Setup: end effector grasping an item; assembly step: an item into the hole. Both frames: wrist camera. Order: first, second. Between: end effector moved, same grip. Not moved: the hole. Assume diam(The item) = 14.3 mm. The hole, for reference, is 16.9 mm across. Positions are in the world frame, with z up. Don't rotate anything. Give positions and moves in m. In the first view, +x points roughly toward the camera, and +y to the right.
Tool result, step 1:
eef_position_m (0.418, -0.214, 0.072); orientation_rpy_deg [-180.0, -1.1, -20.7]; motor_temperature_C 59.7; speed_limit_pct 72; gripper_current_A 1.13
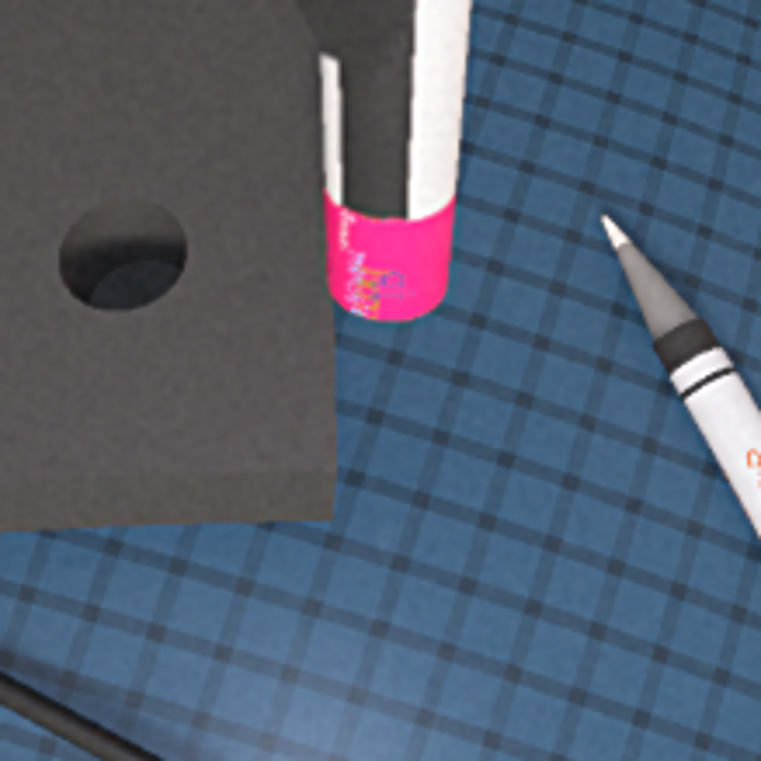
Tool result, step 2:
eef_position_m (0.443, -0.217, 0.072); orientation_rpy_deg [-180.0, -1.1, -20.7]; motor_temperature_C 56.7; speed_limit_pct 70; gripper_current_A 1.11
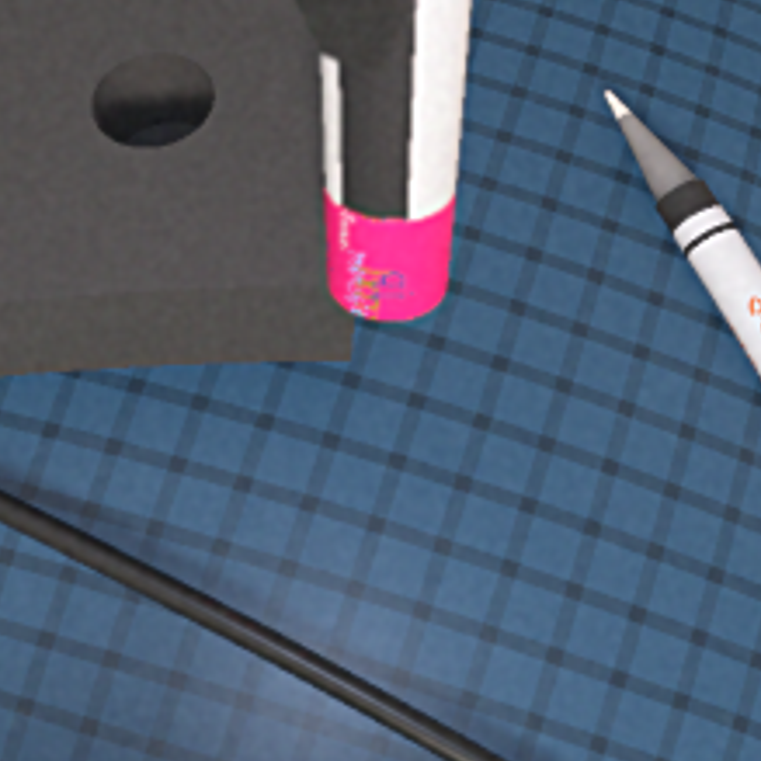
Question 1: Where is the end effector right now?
(0.443, -0.217, 0.072)
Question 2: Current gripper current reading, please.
1.11 A
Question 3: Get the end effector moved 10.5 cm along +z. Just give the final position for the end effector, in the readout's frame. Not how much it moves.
(0.443, -0.217, 0.177)
